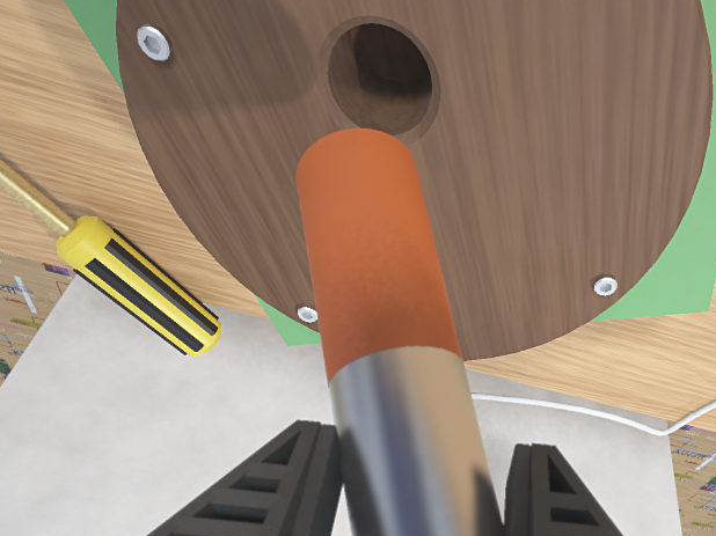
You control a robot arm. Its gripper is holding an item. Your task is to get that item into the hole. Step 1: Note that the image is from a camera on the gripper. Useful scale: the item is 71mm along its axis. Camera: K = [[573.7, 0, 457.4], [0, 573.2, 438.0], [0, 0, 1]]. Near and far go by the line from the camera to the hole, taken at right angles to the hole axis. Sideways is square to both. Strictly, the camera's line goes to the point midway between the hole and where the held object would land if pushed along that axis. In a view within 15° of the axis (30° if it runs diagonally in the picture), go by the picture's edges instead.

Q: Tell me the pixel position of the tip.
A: (357, 177)
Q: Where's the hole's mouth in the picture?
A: (378, 88)
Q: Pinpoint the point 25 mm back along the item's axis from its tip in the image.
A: (381, 297)
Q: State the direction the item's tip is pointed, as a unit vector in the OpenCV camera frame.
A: [-0.21, -0.92, 0.32]
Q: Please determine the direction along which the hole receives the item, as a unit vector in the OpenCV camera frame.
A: [0.09, -0.83, 0.55]
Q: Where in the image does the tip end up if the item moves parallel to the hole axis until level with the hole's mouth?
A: (385, 89)
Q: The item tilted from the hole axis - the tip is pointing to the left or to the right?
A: left
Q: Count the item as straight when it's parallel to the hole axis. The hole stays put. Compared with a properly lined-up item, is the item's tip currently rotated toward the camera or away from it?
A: The tip is rotated 6° toward the camera.
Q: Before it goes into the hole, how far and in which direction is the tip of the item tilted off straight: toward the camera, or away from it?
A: 6° toward the camera
